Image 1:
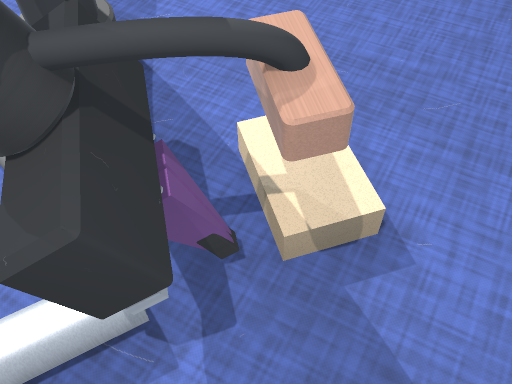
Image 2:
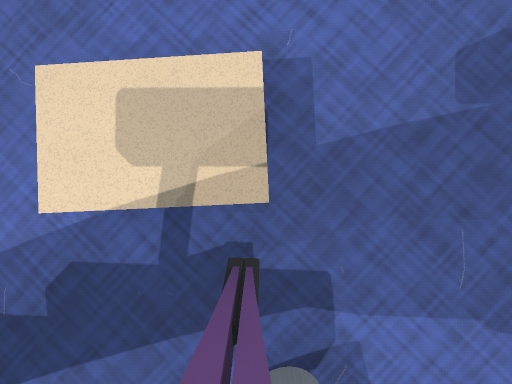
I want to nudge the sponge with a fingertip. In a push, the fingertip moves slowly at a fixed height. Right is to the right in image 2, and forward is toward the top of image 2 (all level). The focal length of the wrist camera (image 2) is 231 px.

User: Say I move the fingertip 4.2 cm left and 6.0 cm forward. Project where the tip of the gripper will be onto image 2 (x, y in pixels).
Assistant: (160, 146)

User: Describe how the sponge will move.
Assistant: It slides along with almost no turn.

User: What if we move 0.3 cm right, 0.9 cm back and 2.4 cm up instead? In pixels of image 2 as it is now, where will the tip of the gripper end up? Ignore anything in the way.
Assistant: (247, 310)

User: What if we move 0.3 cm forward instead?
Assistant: (244, 262)
